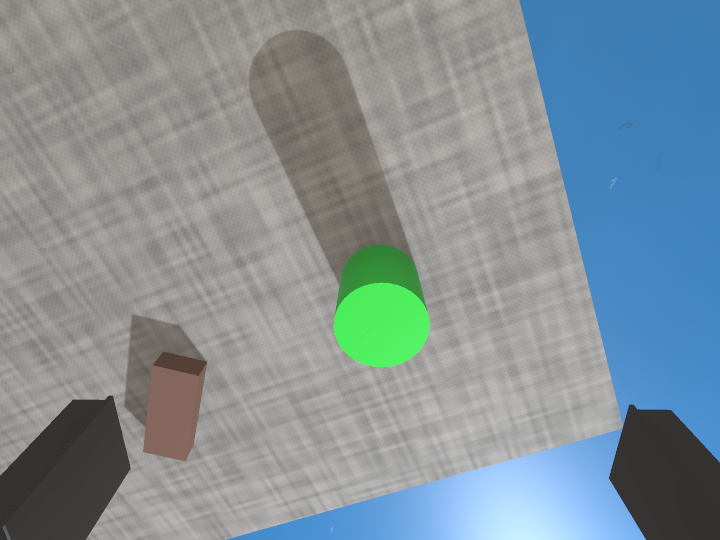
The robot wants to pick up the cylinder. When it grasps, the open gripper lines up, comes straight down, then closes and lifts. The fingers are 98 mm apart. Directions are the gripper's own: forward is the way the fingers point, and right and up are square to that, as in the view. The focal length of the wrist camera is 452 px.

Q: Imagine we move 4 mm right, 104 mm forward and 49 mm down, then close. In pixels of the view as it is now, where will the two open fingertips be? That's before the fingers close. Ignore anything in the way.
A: (269, 355) and (487, 358)

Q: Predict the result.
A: The fingers miss it, and close on air.
